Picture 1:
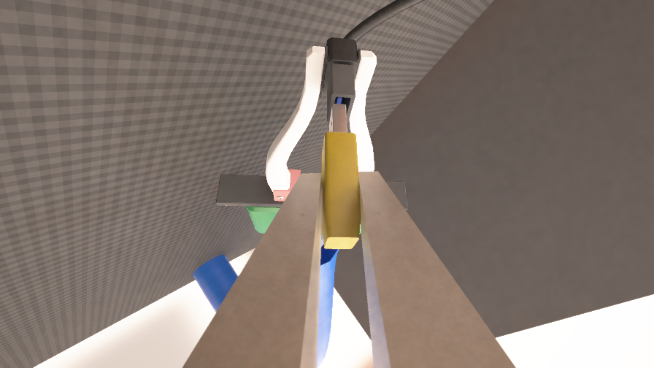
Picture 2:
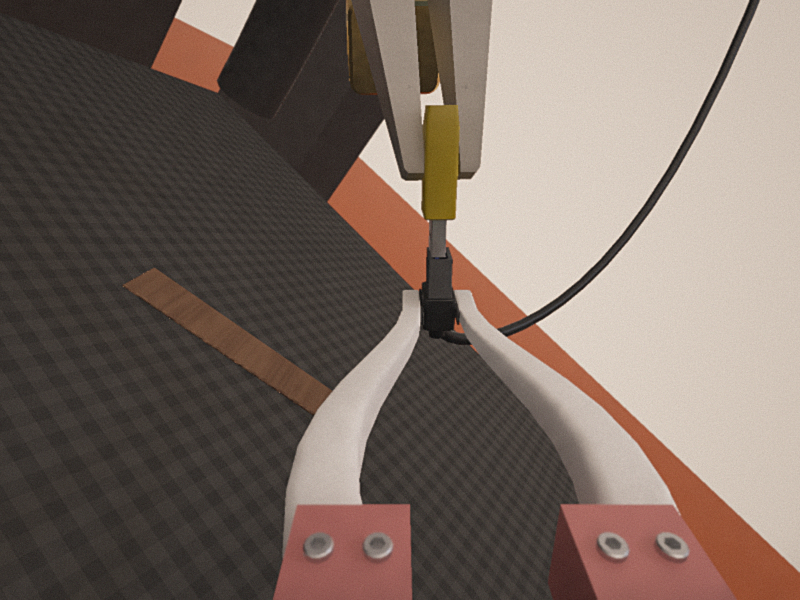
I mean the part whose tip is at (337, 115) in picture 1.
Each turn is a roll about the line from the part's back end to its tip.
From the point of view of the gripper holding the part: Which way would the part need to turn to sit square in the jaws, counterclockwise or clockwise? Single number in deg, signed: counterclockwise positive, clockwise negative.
8
